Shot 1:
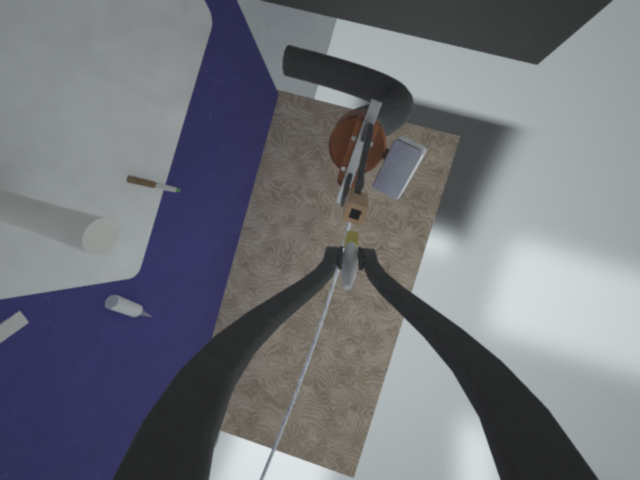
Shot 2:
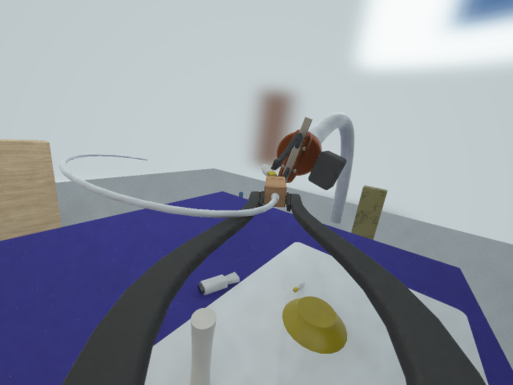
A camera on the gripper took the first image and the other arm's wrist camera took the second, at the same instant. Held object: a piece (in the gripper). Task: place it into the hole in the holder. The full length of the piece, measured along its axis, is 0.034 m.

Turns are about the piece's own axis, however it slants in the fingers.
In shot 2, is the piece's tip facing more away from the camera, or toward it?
Toward
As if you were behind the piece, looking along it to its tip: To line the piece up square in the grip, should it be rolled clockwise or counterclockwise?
Counterclockwise
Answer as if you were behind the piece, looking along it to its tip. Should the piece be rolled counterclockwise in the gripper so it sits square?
Yes
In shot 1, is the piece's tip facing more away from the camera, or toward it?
Away
